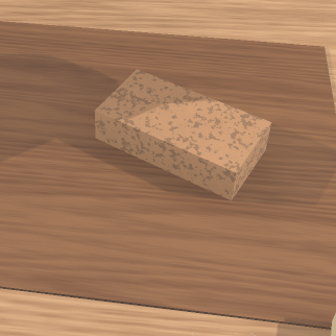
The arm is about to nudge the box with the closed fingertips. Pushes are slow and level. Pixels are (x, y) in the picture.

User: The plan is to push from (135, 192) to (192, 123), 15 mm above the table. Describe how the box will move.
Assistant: It slides, and turns counterclockwise by about 25° (seen from above).
